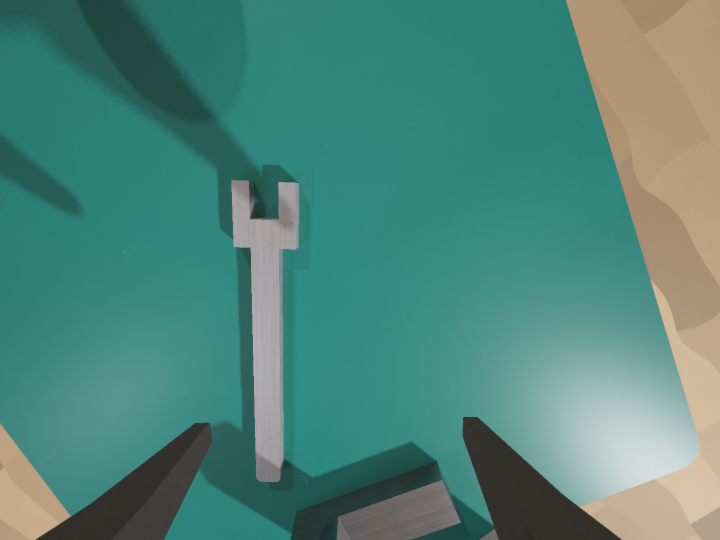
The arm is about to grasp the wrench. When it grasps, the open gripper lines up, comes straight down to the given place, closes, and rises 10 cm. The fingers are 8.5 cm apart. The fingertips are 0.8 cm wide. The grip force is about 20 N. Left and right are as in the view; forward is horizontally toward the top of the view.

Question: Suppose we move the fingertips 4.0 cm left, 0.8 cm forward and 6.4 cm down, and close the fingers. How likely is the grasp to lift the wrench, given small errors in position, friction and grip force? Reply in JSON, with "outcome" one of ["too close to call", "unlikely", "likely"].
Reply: {"outcome": "too close to call"}

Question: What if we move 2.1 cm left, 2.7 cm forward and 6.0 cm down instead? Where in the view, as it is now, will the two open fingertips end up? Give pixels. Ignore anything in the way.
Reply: [211, 302] and [389, 298]

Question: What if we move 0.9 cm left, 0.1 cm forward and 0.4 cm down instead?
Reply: [190, 420] and [434, 415]

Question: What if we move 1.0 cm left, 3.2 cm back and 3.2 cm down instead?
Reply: [221, 447] and [415, 443]

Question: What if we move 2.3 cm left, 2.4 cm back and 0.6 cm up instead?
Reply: [139, 505] and [393, 500]

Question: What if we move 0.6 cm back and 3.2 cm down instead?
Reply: [241, 395] and [441, 390]

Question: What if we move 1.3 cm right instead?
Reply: [248, 431] and [500, 425]

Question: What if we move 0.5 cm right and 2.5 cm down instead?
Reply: [248, 391] and [459, 386]
